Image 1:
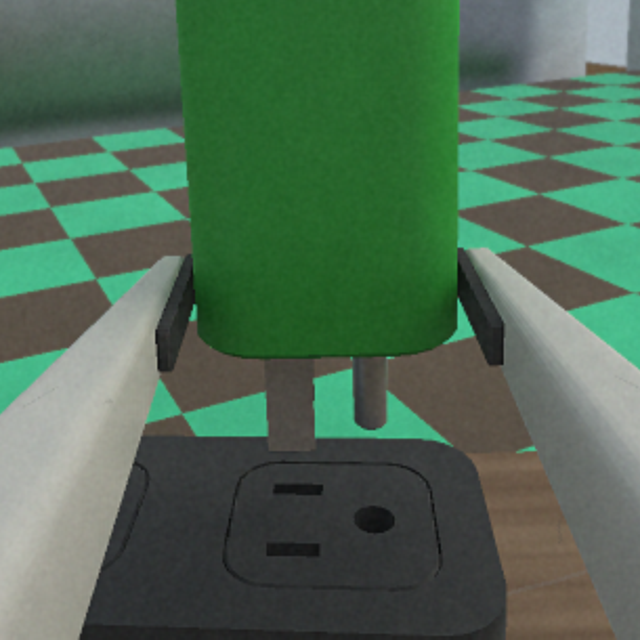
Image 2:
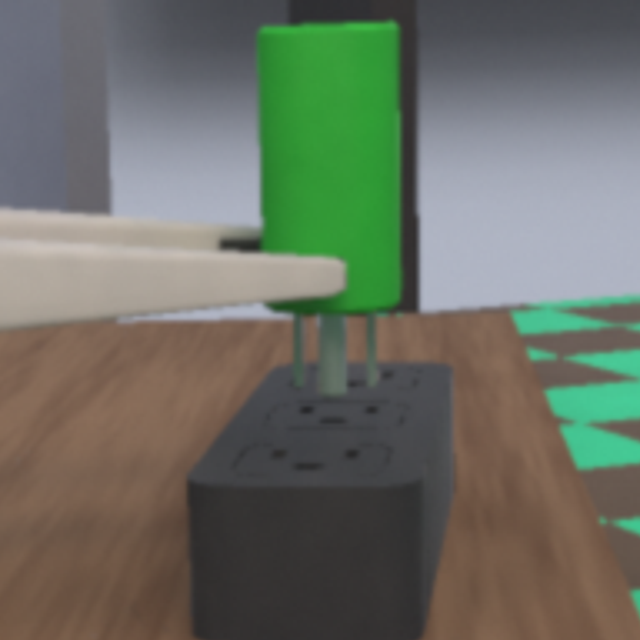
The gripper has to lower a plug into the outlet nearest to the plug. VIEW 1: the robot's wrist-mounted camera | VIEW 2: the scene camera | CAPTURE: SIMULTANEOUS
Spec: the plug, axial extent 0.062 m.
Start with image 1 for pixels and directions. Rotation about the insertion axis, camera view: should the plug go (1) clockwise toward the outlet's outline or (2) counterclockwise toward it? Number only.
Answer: 1
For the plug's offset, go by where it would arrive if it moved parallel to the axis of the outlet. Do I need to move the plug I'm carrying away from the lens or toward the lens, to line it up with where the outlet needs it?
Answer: I need to move it toward the lens.
